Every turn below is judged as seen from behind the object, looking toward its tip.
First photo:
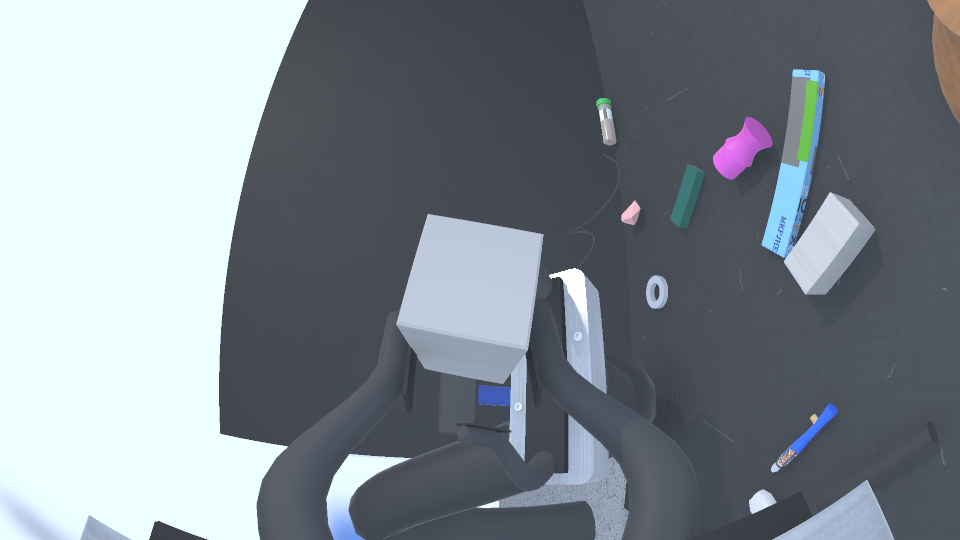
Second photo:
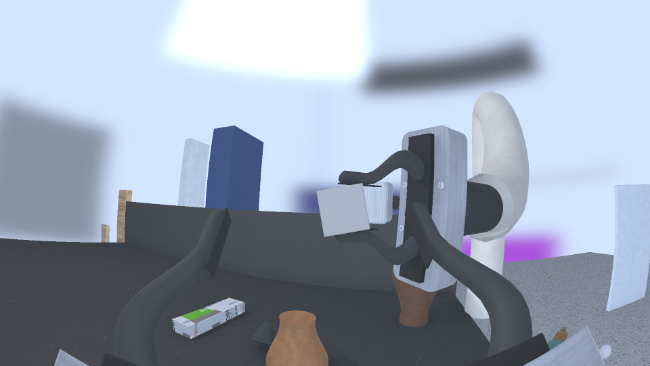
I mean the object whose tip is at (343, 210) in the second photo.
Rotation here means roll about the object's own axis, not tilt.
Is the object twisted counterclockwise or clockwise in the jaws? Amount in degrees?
clockwise, 13°
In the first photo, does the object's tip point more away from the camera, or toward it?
away
